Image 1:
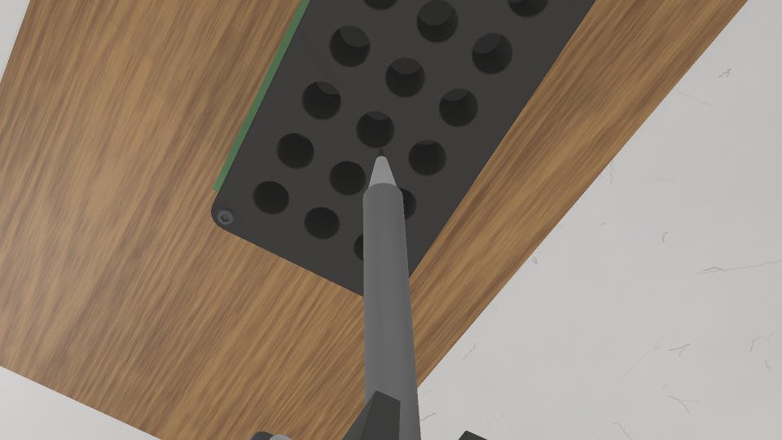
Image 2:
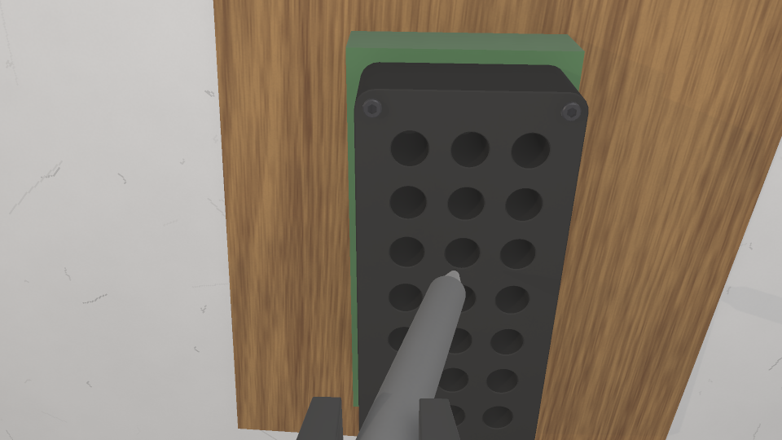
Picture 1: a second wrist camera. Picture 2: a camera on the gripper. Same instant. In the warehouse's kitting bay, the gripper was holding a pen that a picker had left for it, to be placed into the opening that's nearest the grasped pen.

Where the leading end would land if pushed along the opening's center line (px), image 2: (453, 251)

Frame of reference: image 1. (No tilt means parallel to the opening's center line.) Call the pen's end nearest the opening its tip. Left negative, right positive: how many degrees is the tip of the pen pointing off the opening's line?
-6°

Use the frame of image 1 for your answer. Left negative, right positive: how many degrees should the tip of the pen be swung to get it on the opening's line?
6°

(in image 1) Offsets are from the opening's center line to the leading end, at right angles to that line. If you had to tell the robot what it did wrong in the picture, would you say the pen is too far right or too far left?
I'd say it's too far right.

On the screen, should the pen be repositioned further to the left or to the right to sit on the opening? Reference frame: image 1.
It should be repositioned further to the left.
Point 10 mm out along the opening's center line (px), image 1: (373, 141)
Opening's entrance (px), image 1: (375, 130)
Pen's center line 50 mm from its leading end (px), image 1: (386, 280)
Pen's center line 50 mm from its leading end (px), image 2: (430, 335)
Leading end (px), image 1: (380, 149)

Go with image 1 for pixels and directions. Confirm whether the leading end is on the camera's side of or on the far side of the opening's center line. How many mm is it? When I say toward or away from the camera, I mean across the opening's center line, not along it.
Far side, 1.7 mm

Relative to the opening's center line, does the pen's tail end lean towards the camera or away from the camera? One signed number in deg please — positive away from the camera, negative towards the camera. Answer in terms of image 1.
17

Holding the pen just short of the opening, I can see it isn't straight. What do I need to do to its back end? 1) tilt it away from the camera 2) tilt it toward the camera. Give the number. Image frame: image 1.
2
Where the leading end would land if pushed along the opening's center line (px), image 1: (382, 136)
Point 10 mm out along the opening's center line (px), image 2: (464, 270)
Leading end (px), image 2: (456, 270)
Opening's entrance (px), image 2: (462, 253)

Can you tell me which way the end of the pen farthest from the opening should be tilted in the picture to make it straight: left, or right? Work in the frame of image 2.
Right

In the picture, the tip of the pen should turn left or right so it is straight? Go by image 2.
left
